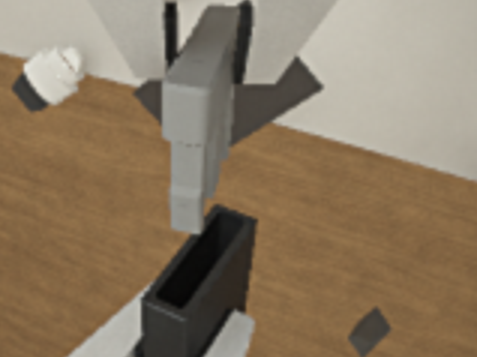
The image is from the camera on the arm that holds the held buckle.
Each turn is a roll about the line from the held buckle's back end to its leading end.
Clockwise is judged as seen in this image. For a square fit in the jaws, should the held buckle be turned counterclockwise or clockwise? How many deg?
counterclockwise, 13°
